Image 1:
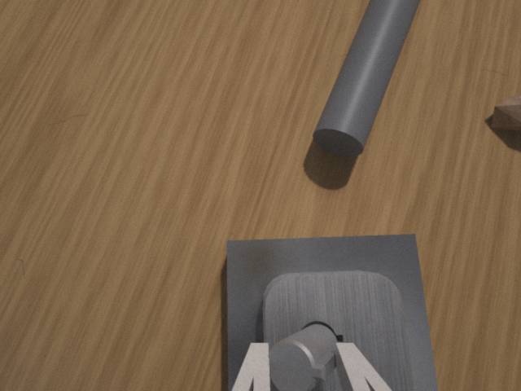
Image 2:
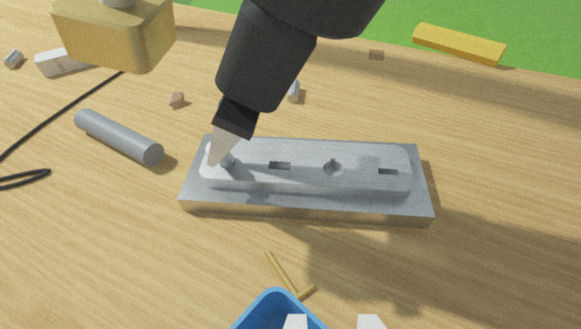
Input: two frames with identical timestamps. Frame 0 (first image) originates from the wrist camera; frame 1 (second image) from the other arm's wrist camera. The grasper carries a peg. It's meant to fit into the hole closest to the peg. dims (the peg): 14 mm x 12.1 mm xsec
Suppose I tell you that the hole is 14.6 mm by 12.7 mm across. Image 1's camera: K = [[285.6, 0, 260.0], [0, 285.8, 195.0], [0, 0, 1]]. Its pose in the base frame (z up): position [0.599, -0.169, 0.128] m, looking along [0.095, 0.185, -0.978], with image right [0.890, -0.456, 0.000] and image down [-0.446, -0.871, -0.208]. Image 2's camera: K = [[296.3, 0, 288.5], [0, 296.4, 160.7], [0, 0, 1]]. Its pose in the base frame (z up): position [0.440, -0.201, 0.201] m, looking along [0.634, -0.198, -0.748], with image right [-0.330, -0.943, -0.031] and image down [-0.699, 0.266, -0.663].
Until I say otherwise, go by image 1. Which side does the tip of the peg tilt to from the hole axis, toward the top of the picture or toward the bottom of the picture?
Down
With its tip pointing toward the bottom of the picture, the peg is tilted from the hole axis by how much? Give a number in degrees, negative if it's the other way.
4
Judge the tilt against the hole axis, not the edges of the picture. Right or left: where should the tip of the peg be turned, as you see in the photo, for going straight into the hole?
left
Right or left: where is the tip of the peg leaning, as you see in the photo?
right
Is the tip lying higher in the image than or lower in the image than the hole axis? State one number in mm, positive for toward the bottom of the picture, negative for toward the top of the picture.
0.1
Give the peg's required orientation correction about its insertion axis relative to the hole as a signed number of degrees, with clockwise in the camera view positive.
-2°
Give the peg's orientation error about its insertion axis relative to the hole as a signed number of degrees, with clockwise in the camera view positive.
2°
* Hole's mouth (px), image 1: (317, 342)
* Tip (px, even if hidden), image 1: (319, 344)
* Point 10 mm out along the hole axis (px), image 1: (324, 352)
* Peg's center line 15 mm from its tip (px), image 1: (306, 355)
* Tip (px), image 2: (227, 160)
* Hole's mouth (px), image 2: (227, 162)
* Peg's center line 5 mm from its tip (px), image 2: (224, 158)
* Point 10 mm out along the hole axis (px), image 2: (225, 153)
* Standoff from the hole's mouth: 2.4 mm
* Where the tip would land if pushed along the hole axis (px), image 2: (227, 162)
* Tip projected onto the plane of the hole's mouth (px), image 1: (317, 342)
